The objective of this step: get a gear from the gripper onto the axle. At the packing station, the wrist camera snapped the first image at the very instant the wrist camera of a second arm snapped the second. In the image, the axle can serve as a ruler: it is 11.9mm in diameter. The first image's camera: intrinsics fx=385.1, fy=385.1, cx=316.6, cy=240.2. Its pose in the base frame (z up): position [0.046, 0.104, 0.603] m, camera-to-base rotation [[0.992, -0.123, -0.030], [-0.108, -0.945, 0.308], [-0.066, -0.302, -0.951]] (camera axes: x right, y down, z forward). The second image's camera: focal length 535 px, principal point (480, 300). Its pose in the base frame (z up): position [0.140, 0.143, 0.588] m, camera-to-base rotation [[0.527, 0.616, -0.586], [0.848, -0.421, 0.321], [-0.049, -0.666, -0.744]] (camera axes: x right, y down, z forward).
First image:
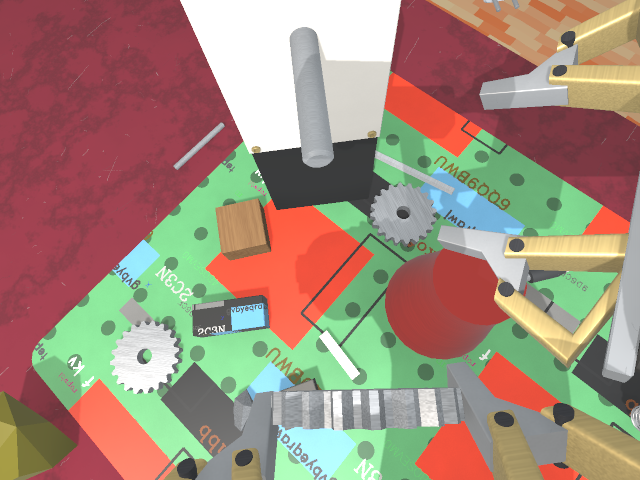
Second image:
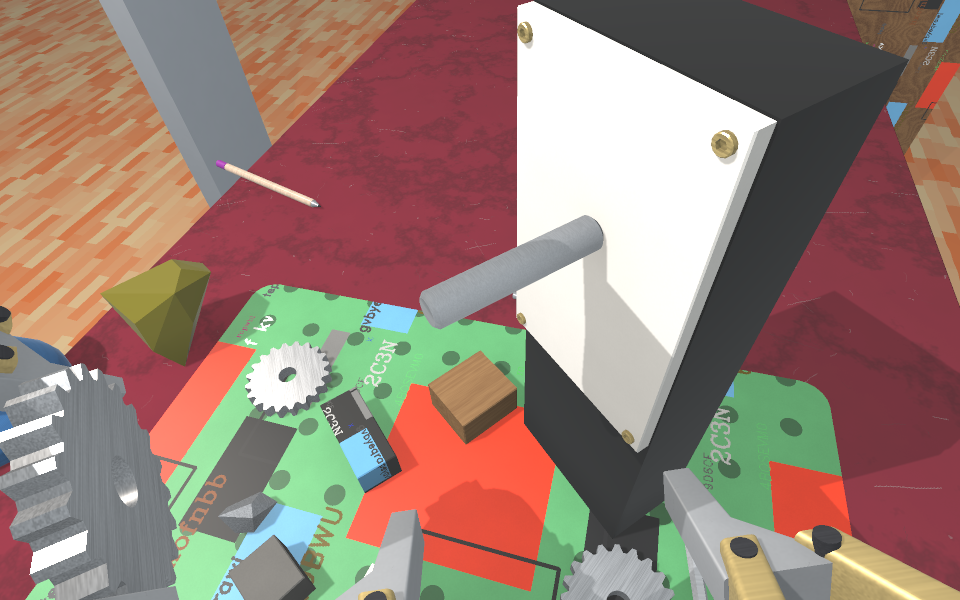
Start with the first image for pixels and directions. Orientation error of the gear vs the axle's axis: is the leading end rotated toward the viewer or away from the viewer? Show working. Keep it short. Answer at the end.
If it were straight, the gear would be seen about 94° from end-on
It's seen about 90° from end-on
Its back end leans 94 - 90 = 4° toward the viewer, so its leading end points away from the viewer
Answer: away

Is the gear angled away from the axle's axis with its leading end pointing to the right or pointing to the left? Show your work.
Leading end at (363, 389)
10 mm back along its center line: (365, 425)
If it were straight, that would be at (368, 424)
The difference has a component of 2.7 px to the left
At about 3.3 px/mm, that's 2.7 / 3.3 = 0.8 mm
Its back end leans asin(0.8 / 10) = 5° that way, so its leading end points to the right
Answer: right

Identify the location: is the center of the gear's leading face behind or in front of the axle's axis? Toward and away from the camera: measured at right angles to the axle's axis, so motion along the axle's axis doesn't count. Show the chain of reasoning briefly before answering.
The first image: leading end at (363, 389), axle at (318, 161)
The second image: leading end at (124, 481), axle at (427, 312)
Let g be the gap along the axis, d the offset away from the first image's camera, and s the offset to the right in the first image
s ≈ 5.2 mm
In the first image it looks 71.0 mm out along the axis: 0.87 g + 0.49 d - 0.01 s = 71.0
In the second image it looks 4.4 mm across the axis (down is positive): 0.65 d + 0.76 s = 4.4
Solving: g = 81.3 mm, d = 0.7 mm
Answer: behind
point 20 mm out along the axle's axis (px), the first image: (324, 210)
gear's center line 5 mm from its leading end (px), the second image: (100, 490)
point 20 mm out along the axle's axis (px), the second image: (361, 344)
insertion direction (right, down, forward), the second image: [0.85, -0.42, 0.32]
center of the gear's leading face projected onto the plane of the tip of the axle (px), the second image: (436, 325)
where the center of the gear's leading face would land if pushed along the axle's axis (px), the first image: (332, 160)
